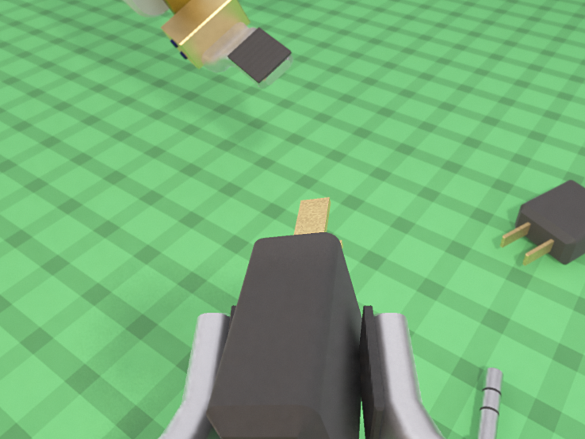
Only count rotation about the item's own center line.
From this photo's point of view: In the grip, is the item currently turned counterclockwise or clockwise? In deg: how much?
counterclockwise, 14 degrees

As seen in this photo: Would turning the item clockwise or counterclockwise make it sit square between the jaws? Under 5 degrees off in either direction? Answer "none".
clockwise

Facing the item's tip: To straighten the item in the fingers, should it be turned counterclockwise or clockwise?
counterclockwise

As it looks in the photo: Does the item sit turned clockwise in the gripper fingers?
no
